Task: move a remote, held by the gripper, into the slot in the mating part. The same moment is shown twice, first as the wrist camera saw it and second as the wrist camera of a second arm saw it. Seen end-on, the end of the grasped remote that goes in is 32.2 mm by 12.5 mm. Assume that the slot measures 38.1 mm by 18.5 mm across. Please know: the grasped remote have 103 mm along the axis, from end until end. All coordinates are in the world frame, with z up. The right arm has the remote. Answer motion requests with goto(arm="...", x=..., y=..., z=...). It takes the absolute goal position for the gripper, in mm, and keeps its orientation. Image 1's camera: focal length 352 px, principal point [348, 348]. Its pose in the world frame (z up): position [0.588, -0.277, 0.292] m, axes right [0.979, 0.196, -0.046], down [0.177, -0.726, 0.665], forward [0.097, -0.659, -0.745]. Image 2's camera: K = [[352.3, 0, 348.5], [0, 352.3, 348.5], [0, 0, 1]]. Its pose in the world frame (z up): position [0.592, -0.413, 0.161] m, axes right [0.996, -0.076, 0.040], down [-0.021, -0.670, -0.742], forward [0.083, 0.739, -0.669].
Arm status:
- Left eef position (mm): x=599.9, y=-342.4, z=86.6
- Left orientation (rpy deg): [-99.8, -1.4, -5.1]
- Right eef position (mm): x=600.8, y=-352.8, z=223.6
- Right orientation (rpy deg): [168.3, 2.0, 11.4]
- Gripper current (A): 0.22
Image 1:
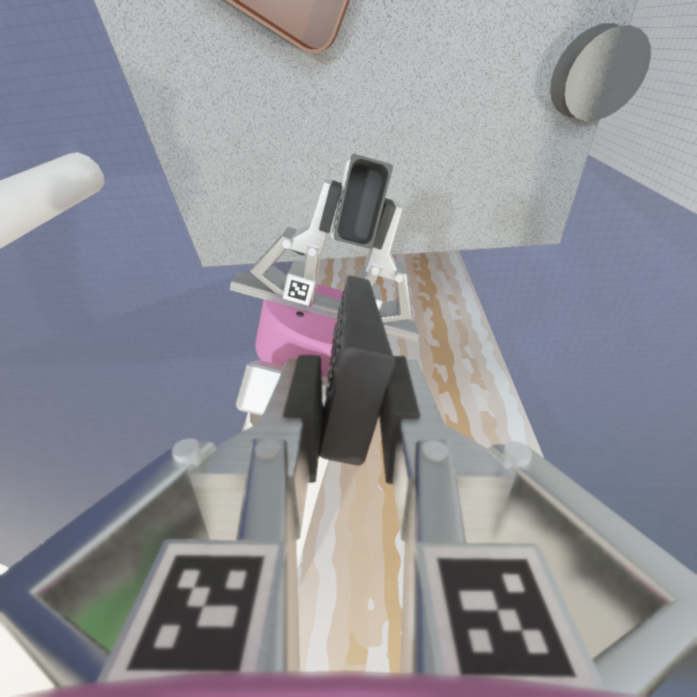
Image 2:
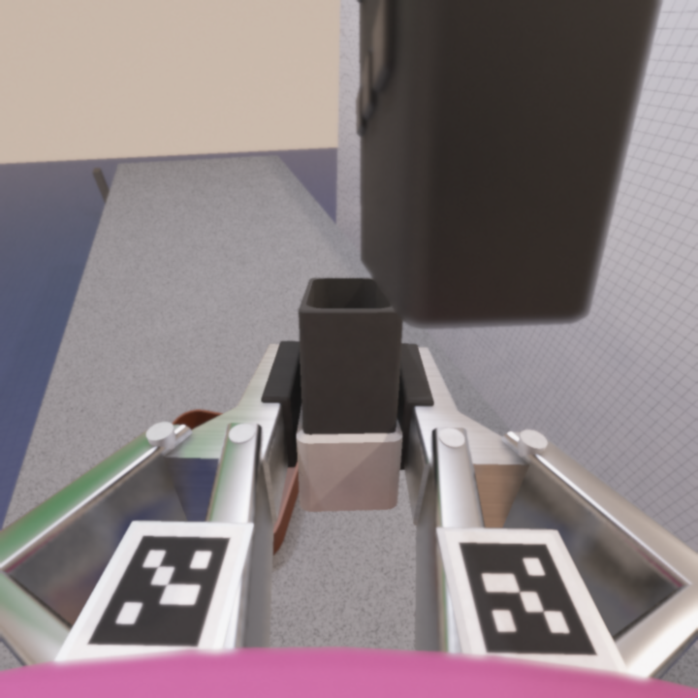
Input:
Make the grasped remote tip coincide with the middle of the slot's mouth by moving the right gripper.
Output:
goto(arm="right", x=596.1, y=-309.8, z=194.9)
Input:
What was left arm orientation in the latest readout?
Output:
[-99.8, -1.4, -5.1]
